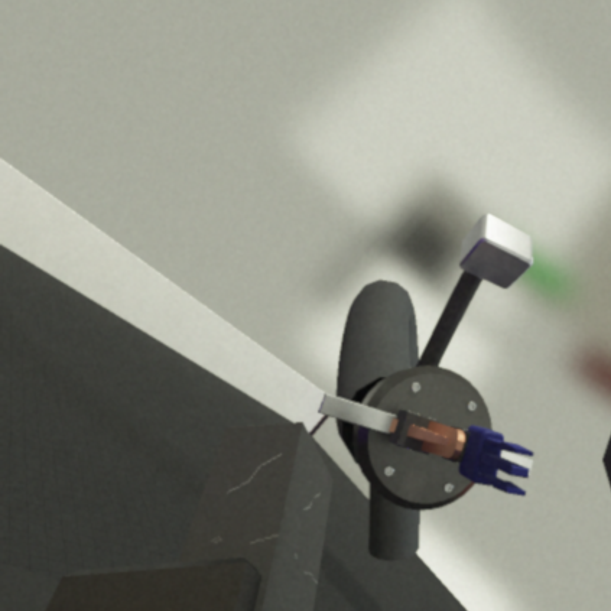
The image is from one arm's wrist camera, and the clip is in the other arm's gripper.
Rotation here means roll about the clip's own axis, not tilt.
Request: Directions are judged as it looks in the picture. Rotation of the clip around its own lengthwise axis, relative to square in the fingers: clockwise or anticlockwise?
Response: Anticlockwise

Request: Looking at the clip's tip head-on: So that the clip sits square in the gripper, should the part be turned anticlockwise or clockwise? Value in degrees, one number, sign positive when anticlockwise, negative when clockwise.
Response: -5
